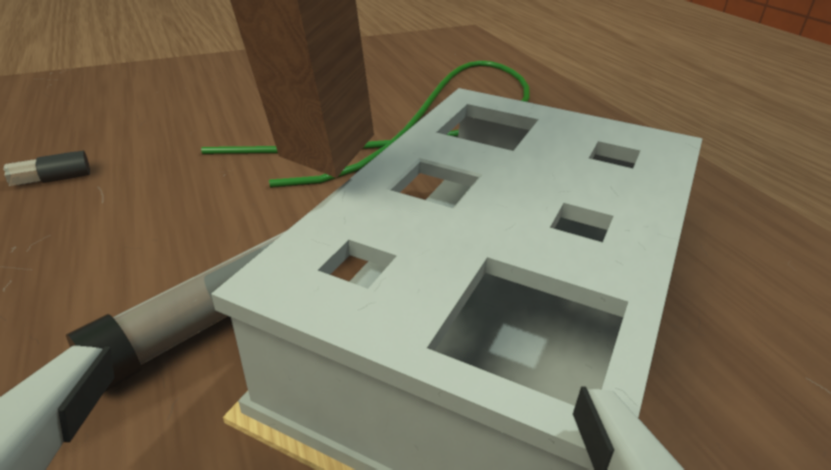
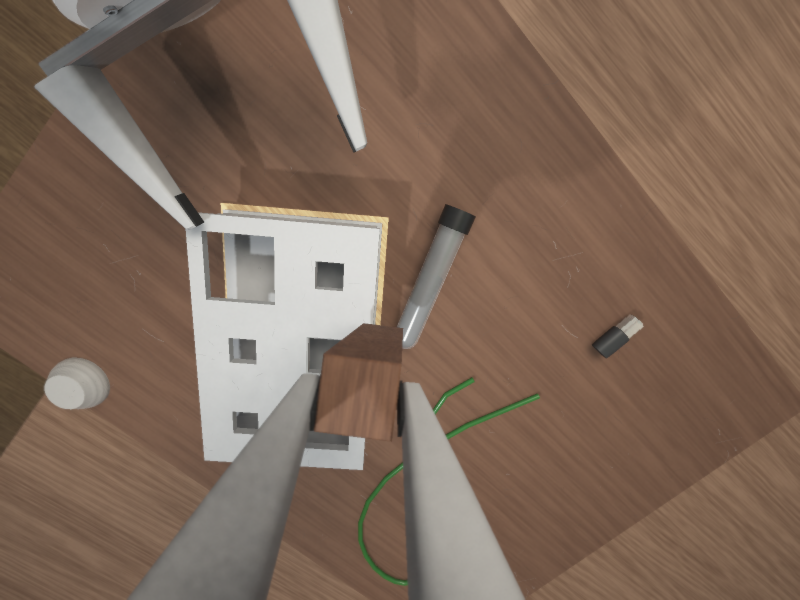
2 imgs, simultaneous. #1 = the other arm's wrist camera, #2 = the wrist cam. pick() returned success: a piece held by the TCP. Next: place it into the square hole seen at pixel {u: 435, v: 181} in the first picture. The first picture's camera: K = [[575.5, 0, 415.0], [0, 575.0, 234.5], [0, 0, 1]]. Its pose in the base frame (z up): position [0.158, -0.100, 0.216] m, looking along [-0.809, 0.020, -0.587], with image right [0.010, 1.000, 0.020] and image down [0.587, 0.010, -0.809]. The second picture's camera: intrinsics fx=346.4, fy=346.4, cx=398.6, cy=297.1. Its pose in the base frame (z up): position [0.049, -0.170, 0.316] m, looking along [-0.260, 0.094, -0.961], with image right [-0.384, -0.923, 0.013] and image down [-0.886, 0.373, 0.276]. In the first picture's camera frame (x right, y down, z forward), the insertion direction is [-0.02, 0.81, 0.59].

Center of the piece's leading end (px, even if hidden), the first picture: x=327, y=146
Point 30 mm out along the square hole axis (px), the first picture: x=438, y=106
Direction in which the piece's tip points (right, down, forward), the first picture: [0.05, 0.64, 0.77]
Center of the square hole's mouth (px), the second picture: x=326, y=357
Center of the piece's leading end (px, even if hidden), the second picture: x=380, y=345
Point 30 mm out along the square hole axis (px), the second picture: x=317, y=380
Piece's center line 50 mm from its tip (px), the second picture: x=373, y=361
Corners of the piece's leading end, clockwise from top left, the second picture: x=364, y=324, x=402, y=328, x=397, y=366, x=359, y=361
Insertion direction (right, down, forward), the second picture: [-0.01, -0.28, 0.96]
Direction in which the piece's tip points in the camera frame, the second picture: [0.02, -0.02, 1.00]
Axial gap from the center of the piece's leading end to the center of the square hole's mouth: 14 mm
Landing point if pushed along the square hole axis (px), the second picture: x=381, y=336
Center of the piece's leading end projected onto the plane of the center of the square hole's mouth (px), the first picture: x=330, y=179
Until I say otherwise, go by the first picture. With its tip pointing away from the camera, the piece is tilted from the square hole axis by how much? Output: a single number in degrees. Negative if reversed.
14.3
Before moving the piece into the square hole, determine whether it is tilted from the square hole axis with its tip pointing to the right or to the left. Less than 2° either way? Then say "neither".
Right
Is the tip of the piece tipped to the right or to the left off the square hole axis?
Right
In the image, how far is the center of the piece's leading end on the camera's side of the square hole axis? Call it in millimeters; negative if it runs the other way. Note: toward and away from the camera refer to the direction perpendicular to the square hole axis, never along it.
-2
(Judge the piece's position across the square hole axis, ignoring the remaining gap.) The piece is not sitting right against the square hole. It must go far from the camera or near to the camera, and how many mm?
Near to the camera, by 2 mm.
